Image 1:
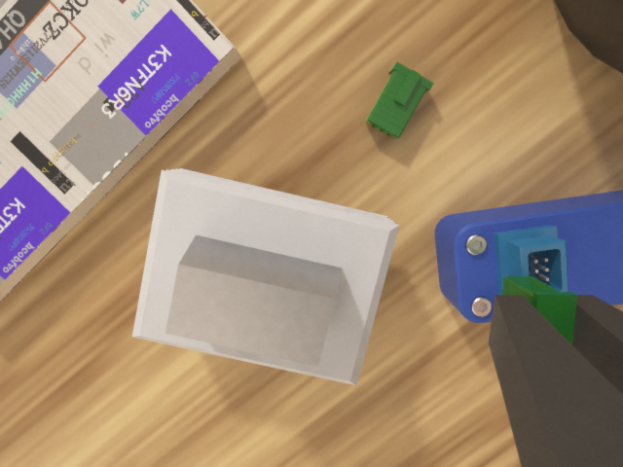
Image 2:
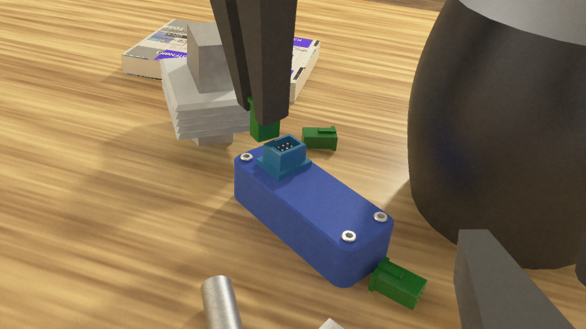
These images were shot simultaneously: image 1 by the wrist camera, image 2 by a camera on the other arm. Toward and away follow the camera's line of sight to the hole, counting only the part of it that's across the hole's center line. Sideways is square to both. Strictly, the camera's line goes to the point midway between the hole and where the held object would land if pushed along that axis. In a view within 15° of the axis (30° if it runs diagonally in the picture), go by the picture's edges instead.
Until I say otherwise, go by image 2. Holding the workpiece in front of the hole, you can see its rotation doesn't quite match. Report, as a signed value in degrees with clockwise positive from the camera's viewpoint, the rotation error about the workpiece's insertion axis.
+8.2 degrees

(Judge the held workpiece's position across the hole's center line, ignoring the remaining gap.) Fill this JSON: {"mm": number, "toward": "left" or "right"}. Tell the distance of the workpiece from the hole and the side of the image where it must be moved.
{"mm": 8.7, "toward": "right"}

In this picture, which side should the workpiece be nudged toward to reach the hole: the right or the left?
It should be nudged toward the right.

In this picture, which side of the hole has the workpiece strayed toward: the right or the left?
It has strayed toward the left.

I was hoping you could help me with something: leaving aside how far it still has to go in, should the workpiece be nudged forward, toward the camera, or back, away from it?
forward
